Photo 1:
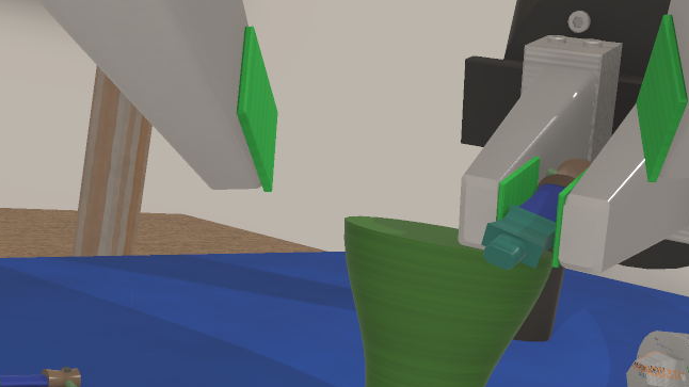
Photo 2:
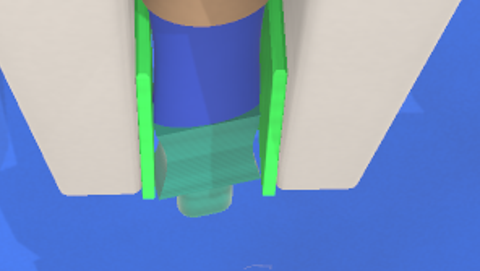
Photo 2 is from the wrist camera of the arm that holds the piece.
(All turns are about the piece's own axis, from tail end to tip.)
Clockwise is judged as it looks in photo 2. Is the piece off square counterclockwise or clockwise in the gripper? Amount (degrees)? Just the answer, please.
Counterclockwise, 12 deg
